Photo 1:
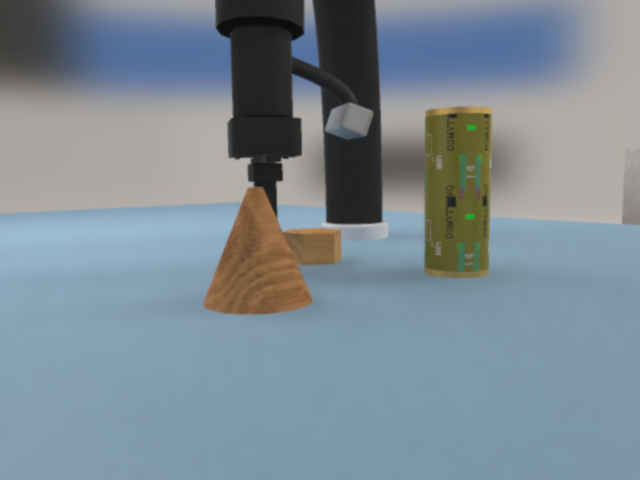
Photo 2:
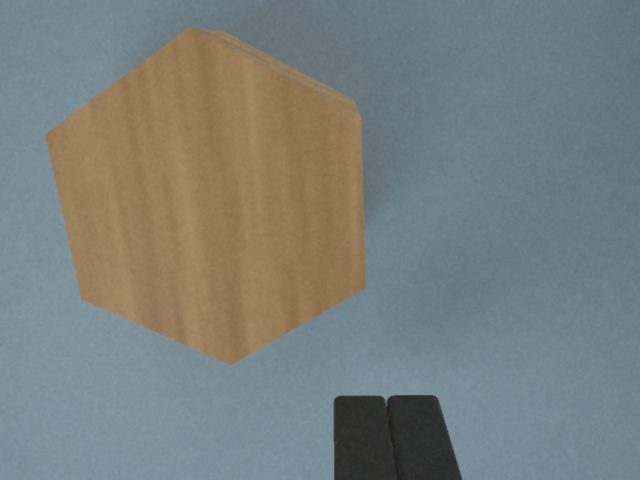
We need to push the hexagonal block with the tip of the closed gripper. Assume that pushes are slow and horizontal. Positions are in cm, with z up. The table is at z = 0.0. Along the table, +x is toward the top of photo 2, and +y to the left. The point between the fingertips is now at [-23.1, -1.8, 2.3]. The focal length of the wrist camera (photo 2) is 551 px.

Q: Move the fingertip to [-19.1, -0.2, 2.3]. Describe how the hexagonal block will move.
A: It slides, and turns counterclockwise by about 10° (seen from above).
